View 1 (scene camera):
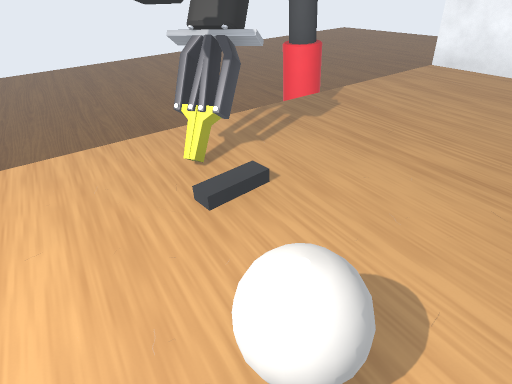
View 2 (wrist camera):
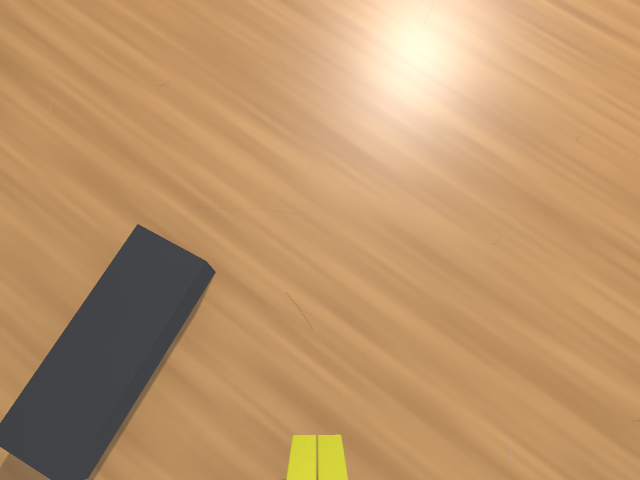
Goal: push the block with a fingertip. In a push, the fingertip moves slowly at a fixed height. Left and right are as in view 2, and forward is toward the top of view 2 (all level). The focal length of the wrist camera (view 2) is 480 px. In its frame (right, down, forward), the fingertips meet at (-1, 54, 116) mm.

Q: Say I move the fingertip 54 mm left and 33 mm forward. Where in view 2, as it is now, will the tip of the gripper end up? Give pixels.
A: (112, 328)

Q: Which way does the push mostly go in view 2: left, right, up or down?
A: left

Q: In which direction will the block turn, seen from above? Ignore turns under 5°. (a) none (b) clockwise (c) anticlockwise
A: c

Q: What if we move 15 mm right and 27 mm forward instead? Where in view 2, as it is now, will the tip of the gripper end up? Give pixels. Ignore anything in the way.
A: (374, 349)

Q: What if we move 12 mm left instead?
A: (267, 464)

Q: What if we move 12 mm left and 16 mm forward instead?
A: (270, 395)
